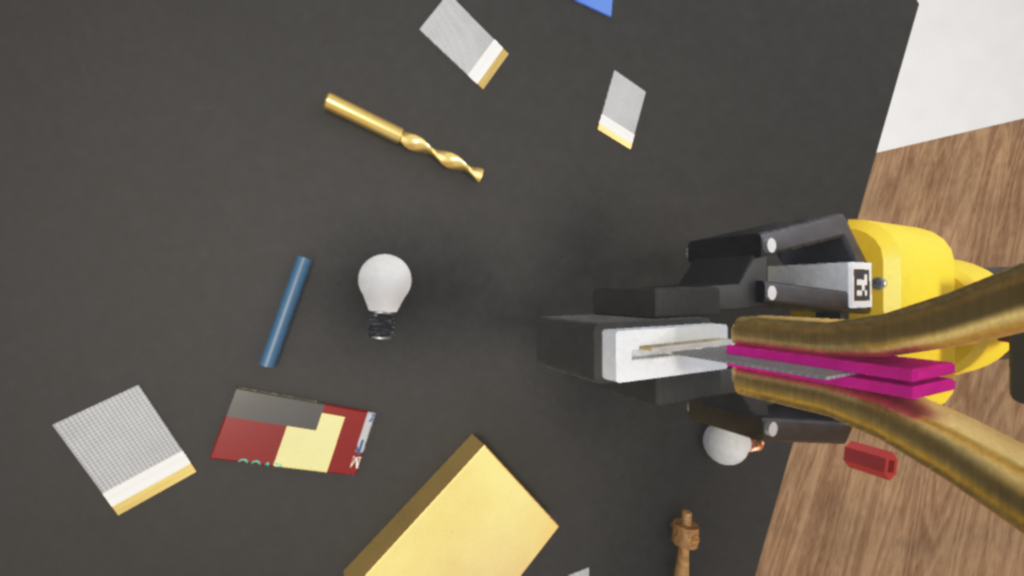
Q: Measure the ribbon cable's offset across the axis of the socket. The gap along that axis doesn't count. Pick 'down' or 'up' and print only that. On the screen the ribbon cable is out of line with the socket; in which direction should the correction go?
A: down
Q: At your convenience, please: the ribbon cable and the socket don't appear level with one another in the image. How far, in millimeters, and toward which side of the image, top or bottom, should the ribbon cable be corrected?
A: Toward the bottom, 2.2 mm
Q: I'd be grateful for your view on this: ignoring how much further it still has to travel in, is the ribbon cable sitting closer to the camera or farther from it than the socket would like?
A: farther
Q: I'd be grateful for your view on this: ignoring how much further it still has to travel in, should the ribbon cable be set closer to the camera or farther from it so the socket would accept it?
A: closer
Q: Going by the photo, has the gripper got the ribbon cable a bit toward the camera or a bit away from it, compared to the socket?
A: A bit away from the camera, 0.8 mm.
